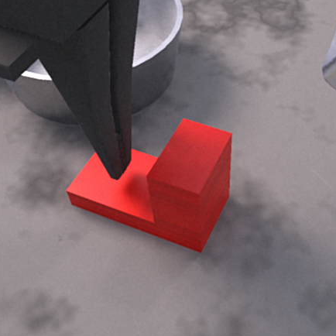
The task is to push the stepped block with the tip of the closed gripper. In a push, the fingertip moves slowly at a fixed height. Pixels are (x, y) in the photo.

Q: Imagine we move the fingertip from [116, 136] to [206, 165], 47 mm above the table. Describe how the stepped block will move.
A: It slides along with almost no turn.
